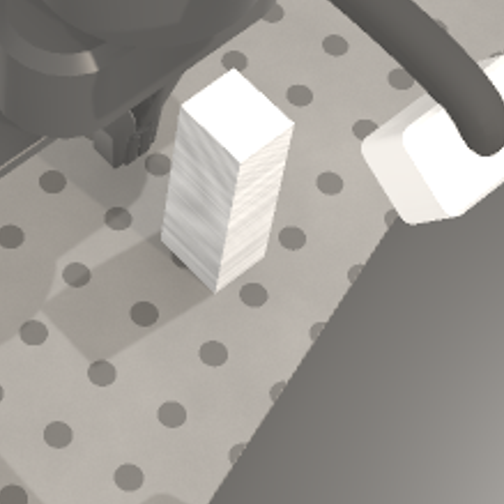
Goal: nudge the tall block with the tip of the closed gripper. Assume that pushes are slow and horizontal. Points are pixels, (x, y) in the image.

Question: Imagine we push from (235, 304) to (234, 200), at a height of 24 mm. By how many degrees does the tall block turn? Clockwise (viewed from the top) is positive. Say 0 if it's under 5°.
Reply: -38
